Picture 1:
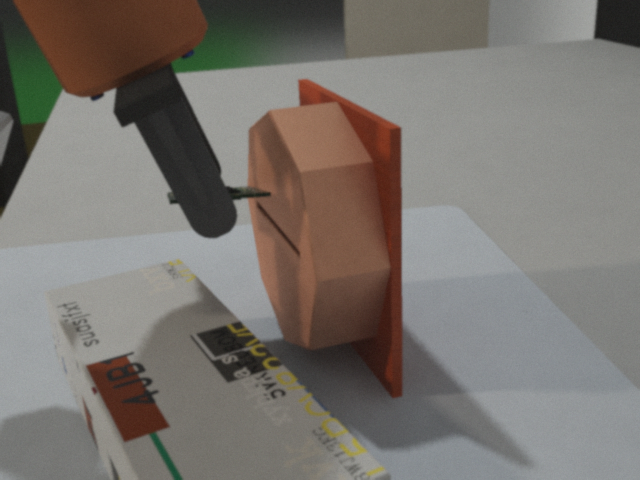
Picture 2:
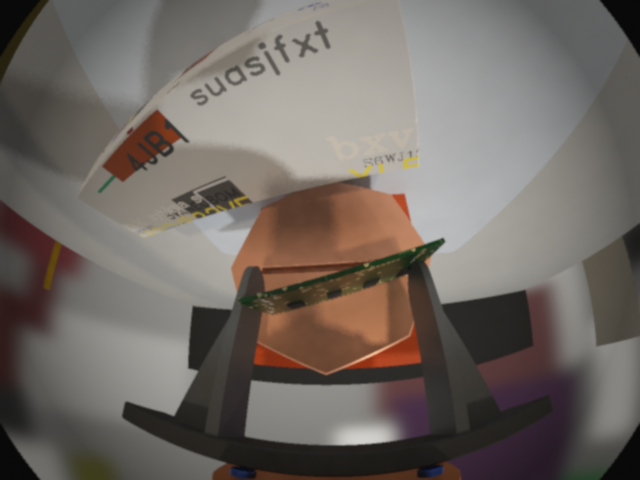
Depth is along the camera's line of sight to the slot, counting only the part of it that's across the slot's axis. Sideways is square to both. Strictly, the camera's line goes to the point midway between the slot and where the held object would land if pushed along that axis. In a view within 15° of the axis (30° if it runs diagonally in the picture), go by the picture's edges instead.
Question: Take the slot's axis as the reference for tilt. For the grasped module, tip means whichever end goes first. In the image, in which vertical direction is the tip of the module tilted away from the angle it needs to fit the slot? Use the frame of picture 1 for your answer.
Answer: Down
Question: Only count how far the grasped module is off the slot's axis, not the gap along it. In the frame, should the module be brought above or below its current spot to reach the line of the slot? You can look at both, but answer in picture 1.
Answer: Below
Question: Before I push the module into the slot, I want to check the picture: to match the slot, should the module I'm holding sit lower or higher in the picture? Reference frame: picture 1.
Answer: lower
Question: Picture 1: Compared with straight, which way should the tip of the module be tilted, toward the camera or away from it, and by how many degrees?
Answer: Away from the camera, 5°
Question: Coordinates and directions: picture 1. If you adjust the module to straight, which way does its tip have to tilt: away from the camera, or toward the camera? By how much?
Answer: Away from the camera, 5 degrees
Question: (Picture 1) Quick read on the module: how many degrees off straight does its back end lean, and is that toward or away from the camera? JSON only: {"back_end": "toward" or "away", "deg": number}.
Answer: {"back_end": "away", "deg": 5}
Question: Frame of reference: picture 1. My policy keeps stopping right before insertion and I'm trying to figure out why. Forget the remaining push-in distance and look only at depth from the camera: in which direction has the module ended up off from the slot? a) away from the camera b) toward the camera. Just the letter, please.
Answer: a
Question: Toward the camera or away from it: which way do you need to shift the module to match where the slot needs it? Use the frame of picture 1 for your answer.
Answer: Toward
